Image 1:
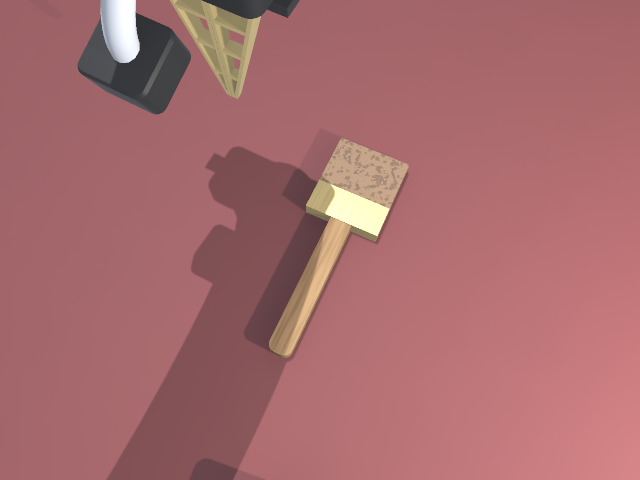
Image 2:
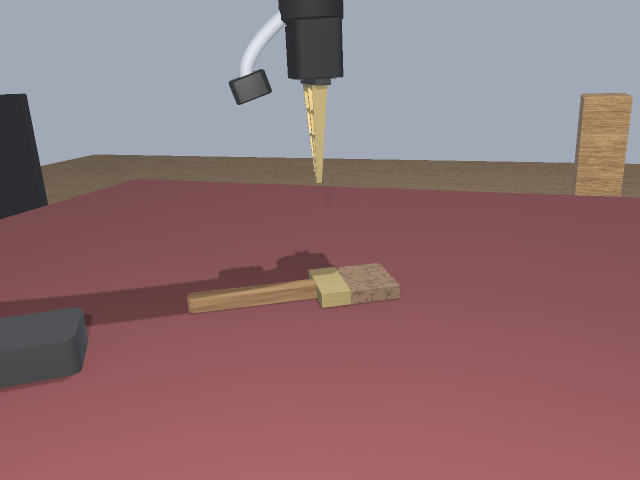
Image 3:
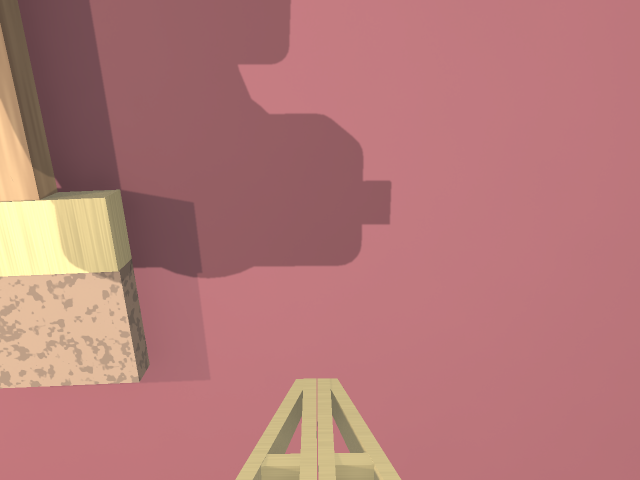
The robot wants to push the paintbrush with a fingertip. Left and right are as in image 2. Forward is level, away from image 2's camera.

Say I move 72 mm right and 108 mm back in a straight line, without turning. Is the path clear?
Yes
